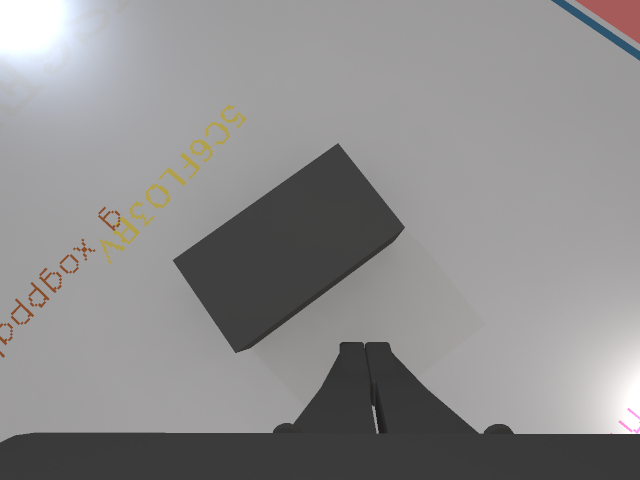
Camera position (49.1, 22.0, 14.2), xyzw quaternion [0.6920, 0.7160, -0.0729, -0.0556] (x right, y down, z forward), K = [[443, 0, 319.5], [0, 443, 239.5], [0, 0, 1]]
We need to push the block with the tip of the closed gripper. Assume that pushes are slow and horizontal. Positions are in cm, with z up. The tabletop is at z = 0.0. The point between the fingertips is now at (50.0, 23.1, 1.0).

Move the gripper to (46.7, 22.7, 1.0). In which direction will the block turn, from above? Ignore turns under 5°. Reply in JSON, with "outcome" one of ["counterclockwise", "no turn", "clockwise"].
{"outcome": "counterclockwise"}

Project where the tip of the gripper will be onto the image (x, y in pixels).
(355, 242)

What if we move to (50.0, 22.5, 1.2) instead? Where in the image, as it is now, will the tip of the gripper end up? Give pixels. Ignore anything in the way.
(345, 352)

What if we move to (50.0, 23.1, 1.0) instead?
(364, 353)

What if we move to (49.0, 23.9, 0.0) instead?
(390, 321)

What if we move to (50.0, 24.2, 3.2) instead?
(420, 361)
